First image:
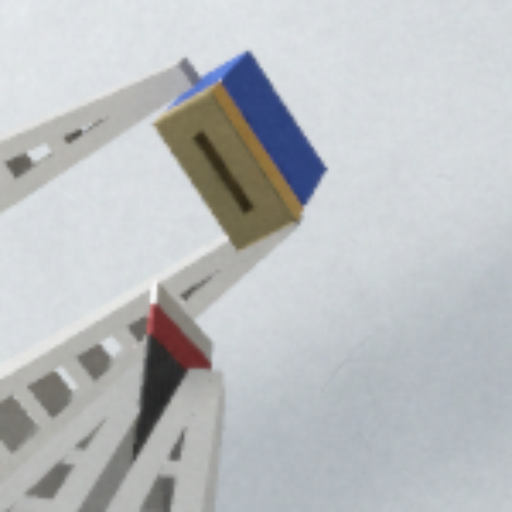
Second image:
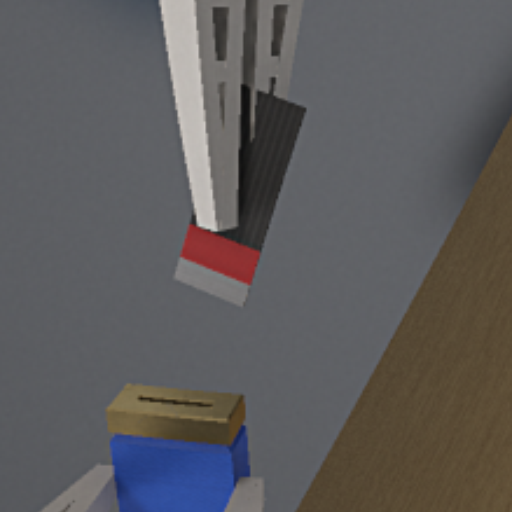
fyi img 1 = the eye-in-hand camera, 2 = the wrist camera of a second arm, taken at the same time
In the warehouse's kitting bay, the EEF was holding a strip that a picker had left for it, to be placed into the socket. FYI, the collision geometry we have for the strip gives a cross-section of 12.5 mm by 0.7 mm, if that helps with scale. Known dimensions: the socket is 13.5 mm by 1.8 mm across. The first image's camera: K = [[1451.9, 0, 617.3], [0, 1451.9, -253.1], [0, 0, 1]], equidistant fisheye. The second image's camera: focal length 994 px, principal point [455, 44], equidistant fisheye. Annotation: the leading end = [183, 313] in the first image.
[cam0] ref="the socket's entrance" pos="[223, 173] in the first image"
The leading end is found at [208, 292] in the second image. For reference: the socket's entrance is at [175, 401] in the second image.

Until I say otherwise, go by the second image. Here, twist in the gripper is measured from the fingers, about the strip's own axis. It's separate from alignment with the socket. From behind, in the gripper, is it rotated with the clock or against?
against

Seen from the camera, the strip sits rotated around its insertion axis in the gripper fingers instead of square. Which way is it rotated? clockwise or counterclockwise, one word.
counterclockwise

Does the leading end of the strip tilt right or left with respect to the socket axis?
Left

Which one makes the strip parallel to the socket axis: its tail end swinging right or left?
Left

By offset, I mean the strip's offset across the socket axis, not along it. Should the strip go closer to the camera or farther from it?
Farther

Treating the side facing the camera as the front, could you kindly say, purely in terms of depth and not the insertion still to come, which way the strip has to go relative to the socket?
Toward the back

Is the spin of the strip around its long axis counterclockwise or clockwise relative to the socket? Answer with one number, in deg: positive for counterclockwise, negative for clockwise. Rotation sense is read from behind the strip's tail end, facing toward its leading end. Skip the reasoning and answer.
-2.8

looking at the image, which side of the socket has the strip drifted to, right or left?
right

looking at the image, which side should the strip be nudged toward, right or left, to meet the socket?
left
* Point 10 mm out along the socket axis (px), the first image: [204, 199]
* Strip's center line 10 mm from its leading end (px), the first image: [178, 364]
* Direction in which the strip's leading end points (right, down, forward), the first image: [-0.17, -0.33, 0.93]
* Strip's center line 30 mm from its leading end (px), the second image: [260, 121]
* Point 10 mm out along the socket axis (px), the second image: [170, 349]
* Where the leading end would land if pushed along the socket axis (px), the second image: [218, 420]
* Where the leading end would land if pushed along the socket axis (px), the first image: [229, 244]
